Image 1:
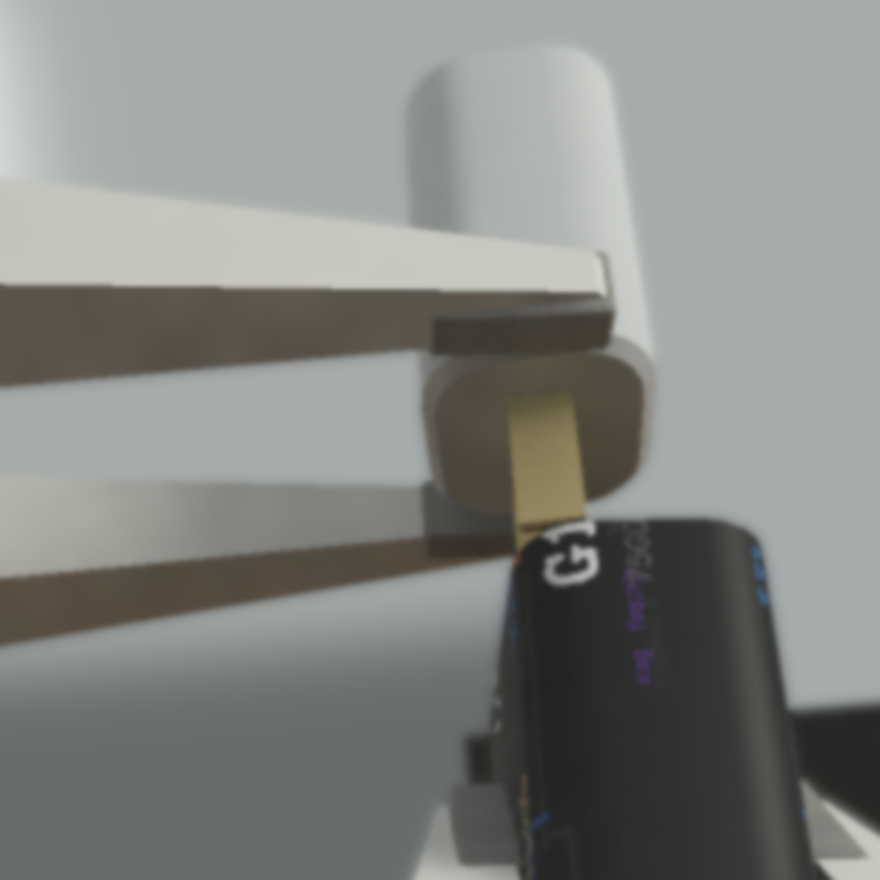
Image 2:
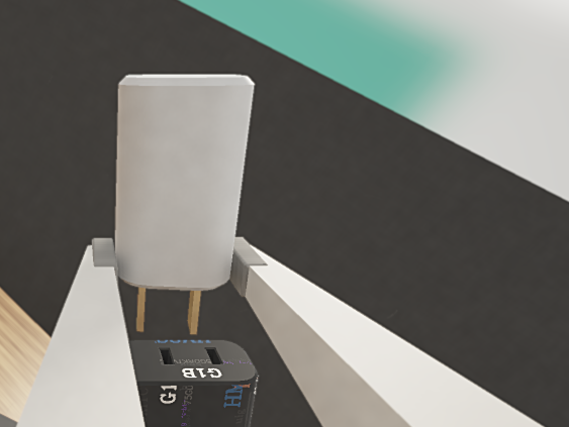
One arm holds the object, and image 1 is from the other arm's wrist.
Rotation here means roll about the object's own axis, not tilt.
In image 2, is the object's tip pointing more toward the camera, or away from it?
Away
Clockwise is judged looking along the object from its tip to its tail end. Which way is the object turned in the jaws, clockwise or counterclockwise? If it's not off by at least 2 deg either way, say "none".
Counterclockwise
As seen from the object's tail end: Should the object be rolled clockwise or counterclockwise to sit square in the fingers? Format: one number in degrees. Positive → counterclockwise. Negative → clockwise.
7
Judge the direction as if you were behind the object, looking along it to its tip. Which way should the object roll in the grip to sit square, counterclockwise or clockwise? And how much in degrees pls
7 deg counterclockwise
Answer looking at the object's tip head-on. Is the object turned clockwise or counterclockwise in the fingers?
Counterclockwise
